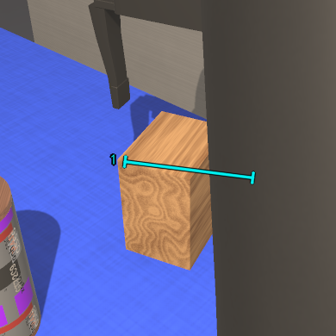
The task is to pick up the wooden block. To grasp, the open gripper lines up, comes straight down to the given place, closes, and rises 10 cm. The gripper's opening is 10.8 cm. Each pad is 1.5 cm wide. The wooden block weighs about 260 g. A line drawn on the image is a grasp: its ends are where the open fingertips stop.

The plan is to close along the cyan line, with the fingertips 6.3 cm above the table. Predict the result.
It's held firmly, and lifts cleanly.
